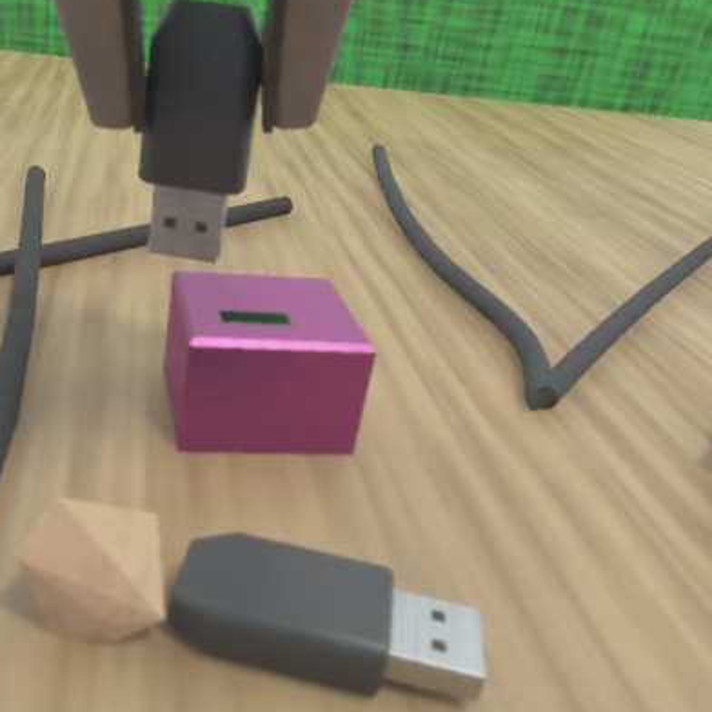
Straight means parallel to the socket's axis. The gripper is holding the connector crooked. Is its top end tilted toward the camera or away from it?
away
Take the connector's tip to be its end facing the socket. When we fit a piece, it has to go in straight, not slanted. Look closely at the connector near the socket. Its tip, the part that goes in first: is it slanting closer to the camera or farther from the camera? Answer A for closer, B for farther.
A
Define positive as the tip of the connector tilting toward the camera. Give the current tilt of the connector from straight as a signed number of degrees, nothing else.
5
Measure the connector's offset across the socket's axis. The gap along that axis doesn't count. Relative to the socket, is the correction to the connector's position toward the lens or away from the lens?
Away from the lens
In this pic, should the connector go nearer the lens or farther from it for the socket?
Farther
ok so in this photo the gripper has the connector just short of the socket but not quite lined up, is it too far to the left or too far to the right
too far to the left
